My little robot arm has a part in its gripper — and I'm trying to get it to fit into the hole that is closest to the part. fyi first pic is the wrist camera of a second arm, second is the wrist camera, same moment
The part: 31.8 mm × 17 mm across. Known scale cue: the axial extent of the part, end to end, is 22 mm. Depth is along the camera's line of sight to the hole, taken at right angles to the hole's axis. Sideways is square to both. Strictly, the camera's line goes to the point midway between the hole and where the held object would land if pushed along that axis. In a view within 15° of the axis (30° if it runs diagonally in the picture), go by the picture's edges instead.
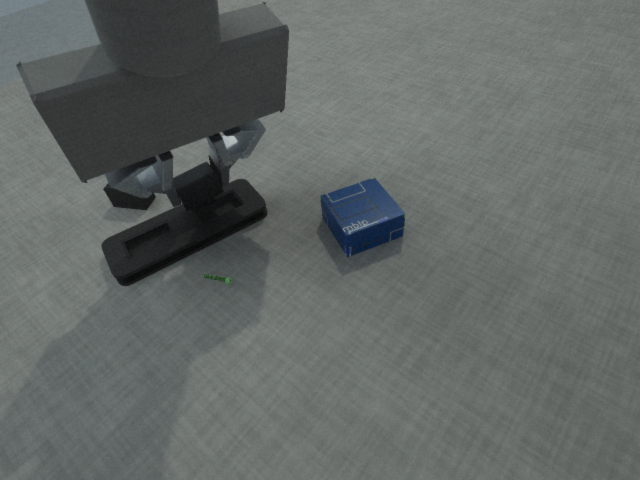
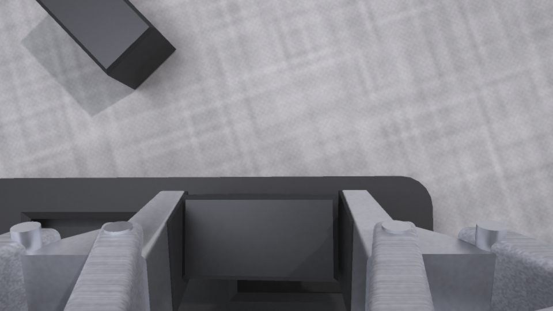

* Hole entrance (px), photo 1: [217, 206]
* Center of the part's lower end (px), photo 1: [202, 196]
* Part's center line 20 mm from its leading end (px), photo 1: [192, 177]
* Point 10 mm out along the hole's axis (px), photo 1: [214, 196]
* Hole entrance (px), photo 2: [301, 256]
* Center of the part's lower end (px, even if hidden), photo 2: [271, 228]
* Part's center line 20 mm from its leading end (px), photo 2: [259, 236]
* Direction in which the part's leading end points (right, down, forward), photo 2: [0.13, 0.07, 0.99]
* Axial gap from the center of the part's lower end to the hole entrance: 8.5 mm
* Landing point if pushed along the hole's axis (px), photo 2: [273, 225]
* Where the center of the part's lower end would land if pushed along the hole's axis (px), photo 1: [205, 204]
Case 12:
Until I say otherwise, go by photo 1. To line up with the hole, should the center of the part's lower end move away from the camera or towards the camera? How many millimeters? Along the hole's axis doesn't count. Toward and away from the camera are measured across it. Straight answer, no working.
Towards, 6.7 mm
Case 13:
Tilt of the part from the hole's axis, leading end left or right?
Right
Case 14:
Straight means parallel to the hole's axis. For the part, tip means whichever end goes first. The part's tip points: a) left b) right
b
